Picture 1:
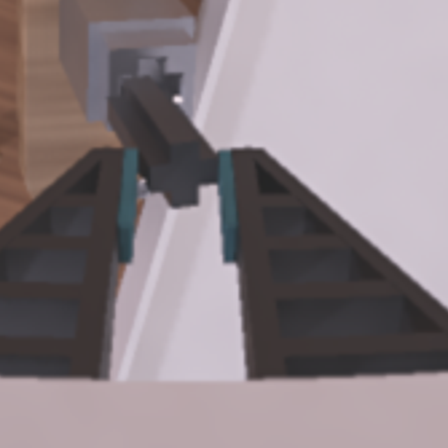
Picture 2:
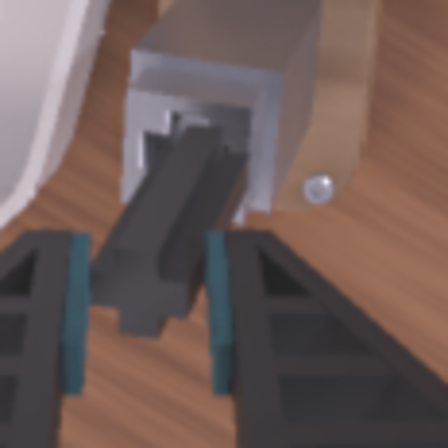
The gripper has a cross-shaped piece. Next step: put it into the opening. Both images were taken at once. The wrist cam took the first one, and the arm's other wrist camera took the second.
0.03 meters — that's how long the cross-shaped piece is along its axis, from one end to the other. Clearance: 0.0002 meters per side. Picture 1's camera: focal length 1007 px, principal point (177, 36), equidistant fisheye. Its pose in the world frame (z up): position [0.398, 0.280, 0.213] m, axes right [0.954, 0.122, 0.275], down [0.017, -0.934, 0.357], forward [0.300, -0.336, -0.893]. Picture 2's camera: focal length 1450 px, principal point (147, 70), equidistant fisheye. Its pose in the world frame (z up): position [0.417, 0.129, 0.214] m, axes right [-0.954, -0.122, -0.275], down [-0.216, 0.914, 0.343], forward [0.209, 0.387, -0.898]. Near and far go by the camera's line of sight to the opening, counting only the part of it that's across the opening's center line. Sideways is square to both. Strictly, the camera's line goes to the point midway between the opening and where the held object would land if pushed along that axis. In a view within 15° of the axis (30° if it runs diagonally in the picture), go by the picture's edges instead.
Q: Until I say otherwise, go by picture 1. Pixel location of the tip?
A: (137, 105)
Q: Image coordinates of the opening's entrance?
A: (151, 88)
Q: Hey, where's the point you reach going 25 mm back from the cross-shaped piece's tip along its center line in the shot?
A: (176, 162)
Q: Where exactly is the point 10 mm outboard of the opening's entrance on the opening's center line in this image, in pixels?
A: (166, 111)
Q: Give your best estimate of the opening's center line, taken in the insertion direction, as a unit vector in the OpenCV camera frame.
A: [-0.27, -0.36, 0.89]
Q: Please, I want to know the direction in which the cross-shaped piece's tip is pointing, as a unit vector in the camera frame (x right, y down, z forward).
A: [-0.28, -0.29, 0.92]
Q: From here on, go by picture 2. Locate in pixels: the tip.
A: (206, 165)
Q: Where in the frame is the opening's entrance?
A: (185, 157)
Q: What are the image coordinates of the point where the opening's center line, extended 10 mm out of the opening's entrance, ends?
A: (164, 189)
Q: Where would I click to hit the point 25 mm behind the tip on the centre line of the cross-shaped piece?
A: (149, 270)
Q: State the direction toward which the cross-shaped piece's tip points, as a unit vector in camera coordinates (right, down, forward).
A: [0.28, -0.41, 0.87]
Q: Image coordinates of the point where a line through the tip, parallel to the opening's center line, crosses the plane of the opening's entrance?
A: (213, 152)
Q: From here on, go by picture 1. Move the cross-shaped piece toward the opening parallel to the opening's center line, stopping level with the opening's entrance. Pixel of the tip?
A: (132, 96)
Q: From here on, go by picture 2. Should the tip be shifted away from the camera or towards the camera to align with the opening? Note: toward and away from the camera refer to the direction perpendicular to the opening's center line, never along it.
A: away
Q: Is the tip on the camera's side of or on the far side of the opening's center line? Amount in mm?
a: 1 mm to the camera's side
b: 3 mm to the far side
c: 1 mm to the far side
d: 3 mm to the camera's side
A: d
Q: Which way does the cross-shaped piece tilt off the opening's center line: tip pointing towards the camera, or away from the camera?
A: towards
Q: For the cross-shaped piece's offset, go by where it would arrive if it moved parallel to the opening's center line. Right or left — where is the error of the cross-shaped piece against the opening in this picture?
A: Right
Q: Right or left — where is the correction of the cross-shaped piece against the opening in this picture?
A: Left
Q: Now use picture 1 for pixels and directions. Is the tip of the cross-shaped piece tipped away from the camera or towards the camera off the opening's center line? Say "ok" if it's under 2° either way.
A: away
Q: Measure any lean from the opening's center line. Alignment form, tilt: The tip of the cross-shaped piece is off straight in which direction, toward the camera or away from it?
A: The tip is off straight by 3° away from the camera.
